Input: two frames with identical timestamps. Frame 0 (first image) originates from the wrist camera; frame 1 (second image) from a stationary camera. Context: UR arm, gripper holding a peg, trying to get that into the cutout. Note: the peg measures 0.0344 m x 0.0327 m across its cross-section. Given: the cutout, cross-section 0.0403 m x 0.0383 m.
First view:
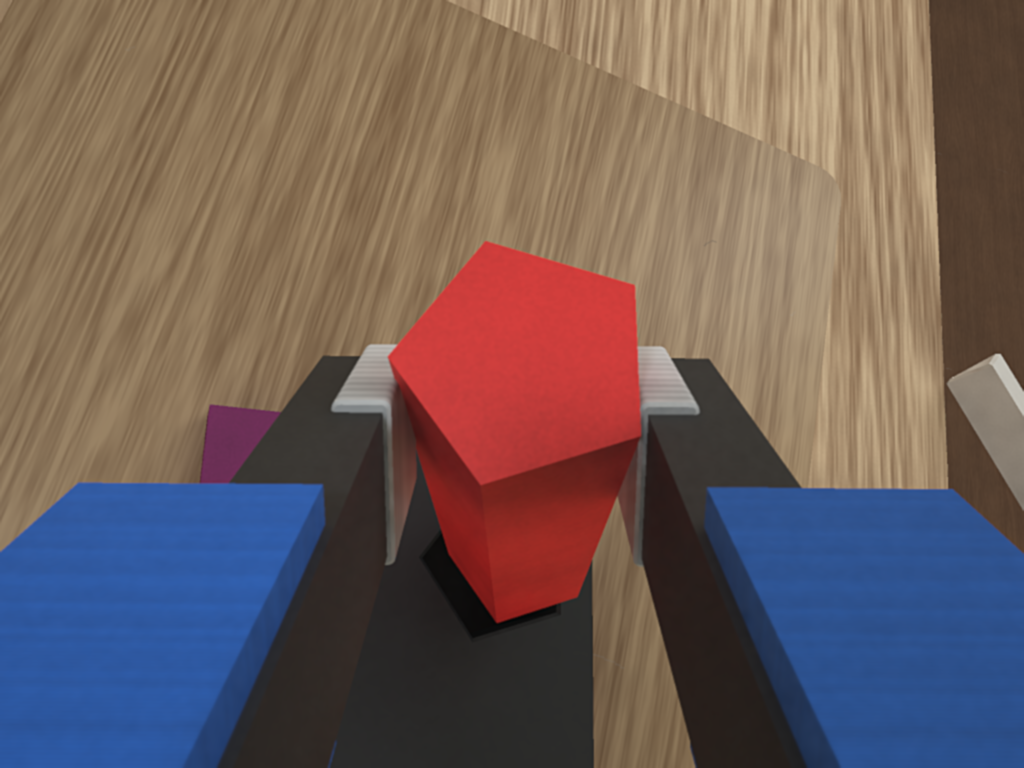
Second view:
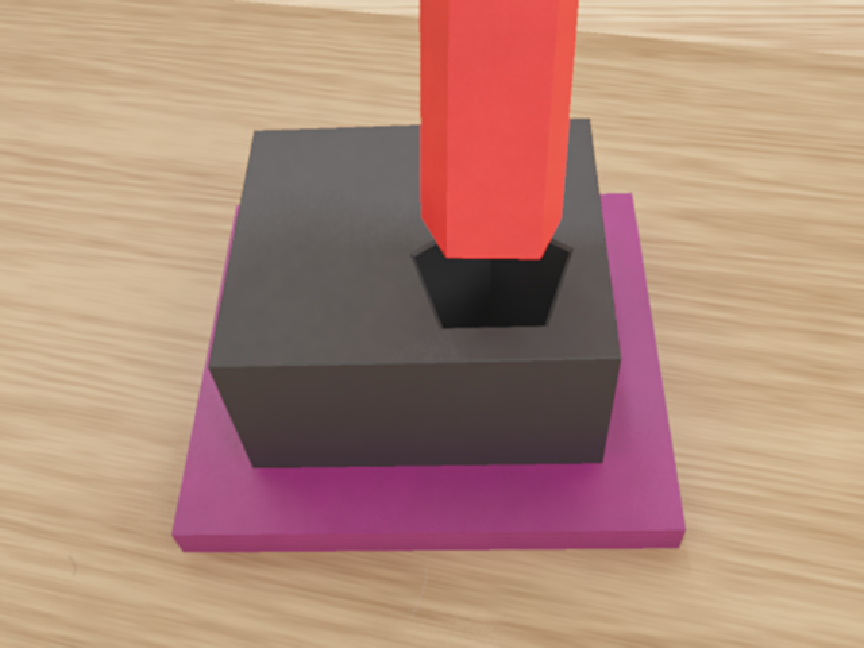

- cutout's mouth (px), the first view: [498, 562]
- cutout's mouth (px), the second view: [491, 271]
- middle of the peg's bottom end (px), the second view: [491, 228]
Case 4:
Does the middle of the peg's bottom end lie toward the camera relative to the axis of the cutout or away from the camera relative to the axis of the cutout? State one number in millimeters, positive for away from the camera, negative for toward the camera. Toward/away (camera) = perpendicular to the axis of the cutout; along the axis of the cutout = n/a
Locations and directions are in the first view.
0.1
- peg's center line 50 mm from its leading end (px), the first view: [521, 508]
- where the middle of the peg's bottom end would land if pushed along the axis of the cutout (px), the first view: [499, 562]
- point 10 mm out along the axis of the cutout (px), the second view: [491, 244]
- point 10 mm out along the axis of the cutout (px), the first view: [511, 557]
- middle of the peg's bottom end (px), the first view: [519, 554]
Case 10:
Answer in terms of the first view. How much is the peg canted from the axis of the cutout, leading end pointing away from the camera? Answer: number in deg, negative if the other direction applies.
17
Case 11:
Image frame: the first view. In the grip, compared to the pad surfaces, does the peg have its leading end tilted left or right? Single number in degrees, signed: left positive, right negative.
0
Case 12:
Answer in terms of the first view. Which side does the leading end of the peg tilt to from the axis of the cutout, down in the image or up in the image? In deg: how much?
down, 10°
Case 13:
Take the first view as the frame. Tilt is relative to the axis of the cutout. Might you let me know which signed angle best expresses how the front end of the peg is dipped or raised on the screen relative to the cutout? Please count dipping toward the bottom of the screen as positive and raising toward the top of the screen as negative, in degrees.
+10°
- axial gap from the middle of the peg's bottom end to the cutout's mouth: 16.0 mm
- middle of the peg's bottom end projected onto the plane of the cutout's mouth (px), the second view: [492, 271]
